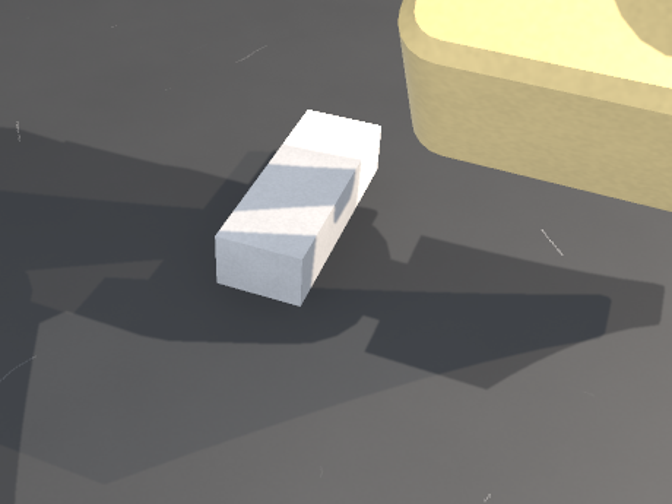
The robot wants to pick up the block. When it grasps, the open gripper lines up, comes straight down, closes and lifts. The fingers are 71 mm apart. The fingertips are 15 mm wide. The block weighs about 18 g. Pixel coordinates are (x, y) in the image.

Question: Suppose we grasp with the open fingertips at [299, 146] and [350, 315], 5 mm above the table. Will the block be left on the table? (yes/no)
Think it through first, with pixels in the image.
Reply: Way in: a finger hits the block at [302, 118].
Answer: yes
